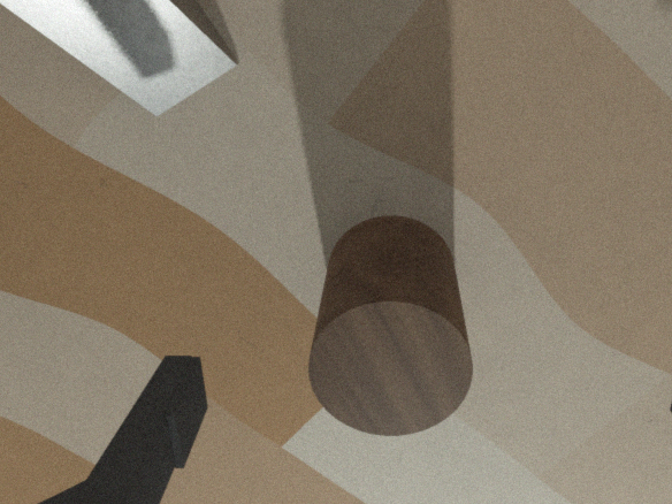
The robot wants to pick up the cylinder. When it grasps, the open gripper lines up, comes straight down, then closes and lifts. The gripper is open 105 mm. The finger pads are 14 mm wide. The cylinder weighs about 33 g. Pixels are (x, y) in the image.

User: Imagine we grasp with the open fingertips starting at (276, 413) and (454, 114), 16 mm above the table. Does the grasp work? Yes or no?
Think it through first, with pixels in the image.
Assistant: Way in: clear.
The fingers overlap it by 32 mm from their tips.
Width at the pads: 36 mm
Once gripped, the pads press on it about 15° from head-on.
Weight: about 33 g
Center of mass: (390, 316), 12 mm horizontally from the middle of where it's gripped
The pads can hold that.
Answer: Yes
